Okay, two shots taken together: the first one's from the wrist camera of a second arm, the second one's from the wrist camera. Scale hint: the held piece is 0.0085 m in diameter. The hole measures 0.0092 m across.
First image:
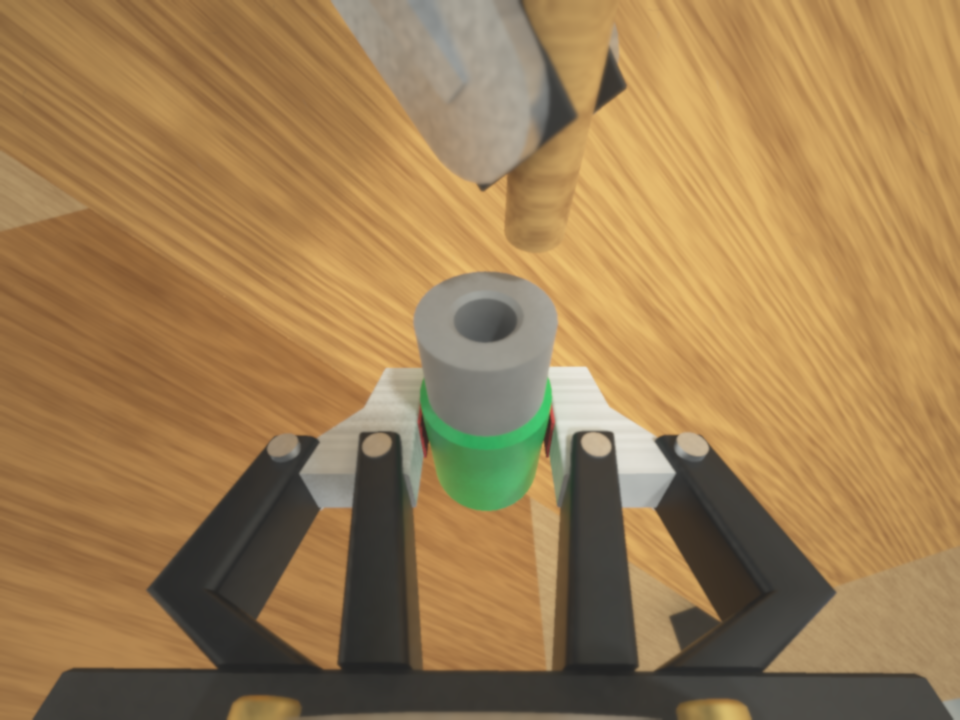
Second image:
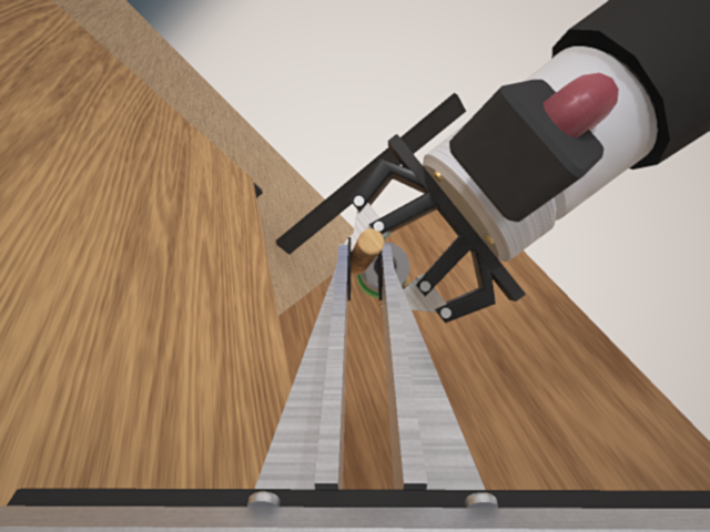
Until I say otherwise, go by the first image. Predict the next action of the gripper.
Swing the held piece's back end 11 degrees away from the camera, pivoting on its leading end. Move the held piece 6.2 mm left and 9.6 mm towards the camera. Then push it straight in.
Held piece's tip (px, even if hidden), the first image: (533, 233)
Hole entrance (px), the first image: (485, 315)
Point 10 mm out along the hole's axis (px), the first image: (485, 254)
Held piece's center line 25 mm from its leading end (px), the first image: (566, 9)
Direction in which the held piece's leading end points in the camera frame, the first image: [0.01, 0.49, 0.87]
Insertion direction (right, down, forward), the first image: [0.01, 0.65, 0.76]
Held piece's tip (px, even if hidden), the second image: (357, 264)
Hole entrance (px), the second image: (384, 266)
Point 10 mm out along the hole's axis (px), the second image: (386, 263)
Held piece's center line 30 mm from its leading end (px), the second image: (370, 242)
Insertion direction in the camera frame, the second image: [0.01, 0.11, 0.99]
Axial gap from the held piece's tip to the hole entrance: 7.2 mm
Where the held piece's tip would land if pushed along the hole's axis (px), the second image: (357, 266)
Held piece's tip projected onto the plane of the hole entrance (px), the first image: (529, 275)
